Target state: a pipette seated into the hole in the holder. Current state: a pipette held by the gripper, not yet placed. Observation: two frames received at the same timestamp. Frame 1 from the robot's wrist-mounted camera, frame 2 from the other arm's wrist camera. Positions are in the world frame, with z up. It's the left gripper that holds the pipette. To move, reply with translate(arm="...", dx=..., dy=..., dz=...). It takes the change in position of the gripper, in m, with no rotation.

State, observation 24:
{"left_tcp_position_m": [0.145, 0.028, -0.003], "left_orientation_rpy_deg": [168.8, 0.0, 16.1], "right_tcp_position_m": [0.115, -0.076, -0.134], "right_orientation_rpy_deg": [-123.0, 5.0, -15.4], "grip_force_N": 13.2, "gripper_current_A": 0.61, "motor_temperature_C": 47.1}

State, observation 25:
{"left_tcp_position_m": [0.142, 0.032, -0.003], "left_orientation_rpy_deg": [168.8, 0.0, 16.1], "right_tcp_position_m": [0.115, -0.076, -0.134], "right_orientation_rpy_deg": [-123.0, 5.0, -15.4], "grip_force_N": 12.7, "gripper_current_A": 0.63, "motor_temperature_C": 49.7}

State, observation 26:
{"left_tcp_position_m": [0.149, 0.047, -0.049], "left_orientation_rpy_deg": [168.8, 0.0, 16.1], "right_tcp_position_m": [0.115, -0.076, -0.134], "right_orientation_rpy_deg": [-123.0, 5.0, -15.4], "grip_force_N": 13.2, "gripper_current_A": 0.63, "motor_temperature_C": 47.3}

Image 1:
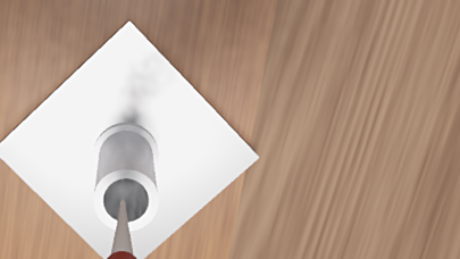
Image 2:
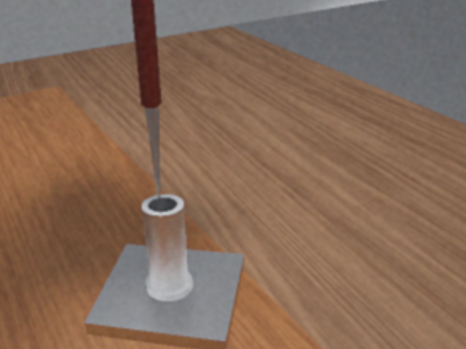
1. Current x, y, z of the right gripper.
[0.115, -0.076, -0.134]
